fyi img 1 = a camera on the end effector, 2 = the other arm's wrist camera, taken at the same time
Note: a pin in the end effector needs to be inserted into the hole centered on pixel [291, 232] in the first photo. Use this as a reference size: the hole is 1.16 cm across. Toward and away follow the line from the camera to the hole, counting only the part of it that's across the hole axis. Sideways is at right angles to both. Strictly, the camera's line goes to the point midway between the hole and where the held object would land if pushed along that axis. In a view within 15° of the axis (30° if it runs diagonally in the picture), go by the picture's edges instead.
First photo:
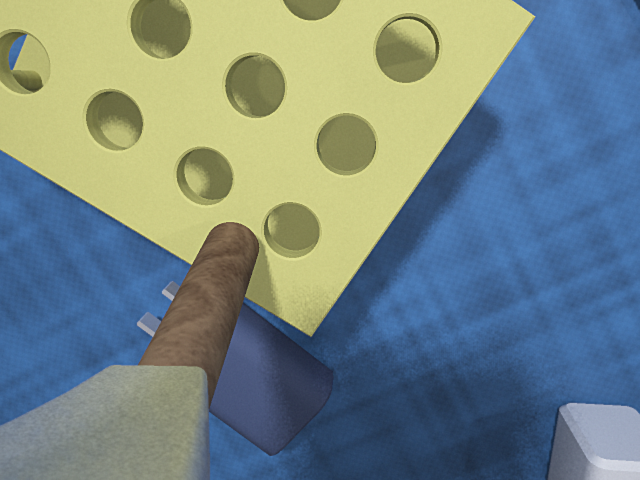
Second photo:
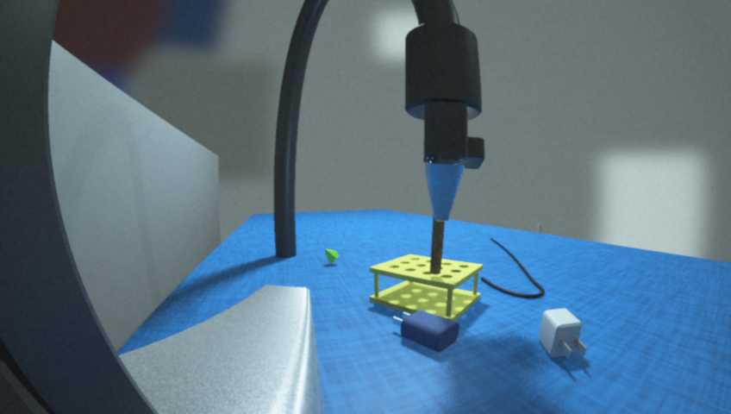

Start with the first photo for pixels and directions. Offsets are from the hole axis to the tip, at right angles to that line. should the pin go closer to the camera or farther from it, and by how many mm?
closer to the camera, 7.6 mm
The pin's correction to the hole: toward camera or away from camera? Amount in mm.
Toward camera, 7.6 mm.
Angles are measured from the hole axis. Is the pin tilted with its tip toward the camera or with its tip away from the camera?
It's tilted 6° with its tip toward the camera.
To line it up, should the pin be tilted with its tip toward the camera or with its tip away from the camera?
Tilt it 6° with its tip away from the camera.
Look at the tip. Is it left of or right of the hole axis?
left
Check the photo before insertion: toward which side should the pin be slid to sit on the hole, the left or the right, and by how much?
The right, 8.6 mm
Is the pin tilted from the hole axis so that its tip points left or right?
left
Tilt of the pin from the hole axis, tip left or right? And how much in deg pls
6° left
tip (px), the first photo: x=232, y=246
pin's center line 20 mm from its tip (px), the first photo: x=210, y=299
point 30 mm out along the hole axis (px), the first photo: x=266, y=286
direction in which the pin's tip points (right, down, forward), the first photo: [0.04, -0.43, 0.90]
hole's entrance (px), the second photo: x=446, y=276
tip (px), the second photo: x=435, y=272
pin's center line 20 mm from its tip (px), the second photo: x=436, y=252
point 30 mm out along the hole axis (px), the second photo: x=447, y=244
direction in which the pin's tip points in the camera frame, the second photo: [0.01, 0.98, 0.21]
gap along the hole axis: 4.4 mm
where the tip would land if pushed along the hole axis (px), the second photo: x=434, y=276
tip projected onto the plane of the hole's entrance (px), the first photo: x=237, y=239
